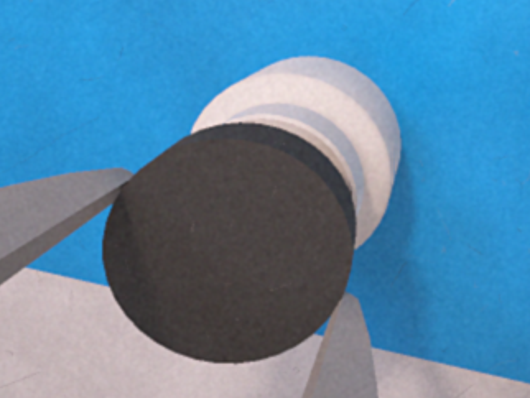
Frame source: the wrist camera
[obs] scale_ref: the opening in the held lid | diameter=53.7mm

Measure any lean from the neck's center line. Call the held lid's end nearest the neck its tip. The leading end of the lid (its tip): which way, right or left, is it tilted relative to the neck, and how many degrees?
Left, 5°
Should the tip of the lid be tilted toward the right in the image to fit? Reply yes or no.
yes
